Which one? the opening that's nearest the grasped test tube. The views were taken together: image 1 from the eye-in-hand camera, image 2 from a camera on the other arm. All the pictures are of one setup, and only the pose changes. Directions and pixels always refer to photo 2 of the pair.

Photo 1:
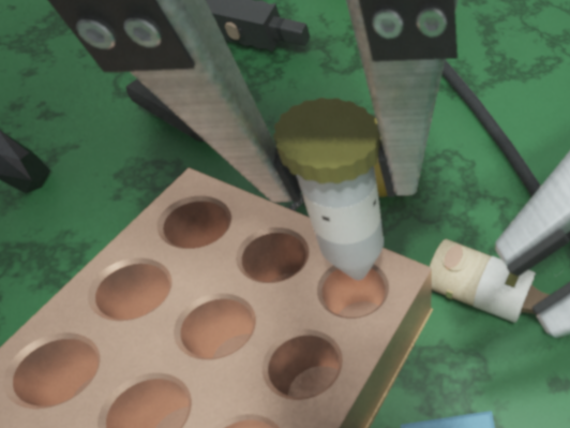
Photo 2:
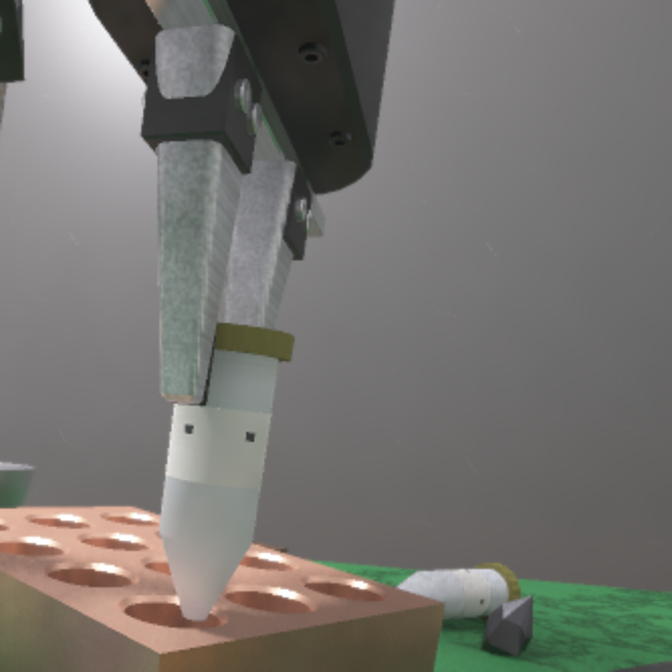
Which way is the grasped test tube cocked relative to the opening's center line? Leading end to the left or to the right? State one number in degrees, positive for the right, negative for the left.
-1

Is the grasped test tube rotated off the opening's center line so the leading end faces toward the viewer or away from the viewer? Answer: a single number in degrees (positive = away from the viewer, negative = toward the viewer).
0

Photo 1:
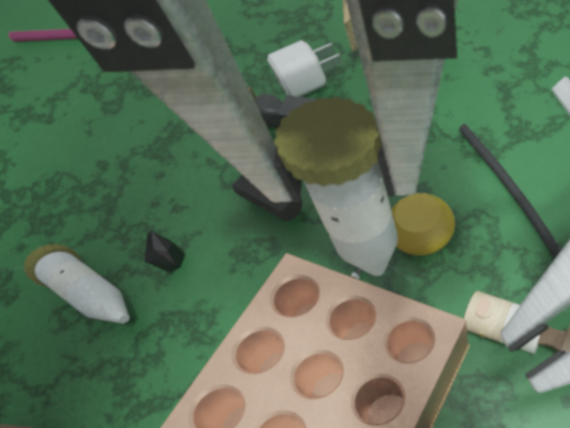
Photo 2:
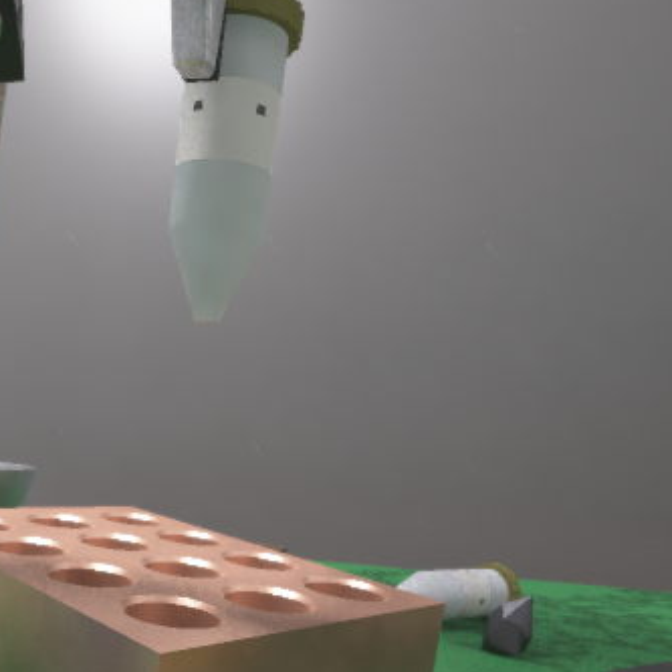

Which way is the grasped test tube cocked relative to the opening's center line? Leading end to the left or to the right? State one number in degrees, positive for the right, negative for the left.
0

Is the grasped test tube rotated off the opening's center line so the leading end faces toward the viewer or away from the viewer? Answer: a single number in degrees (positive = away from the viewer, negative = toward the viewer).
0
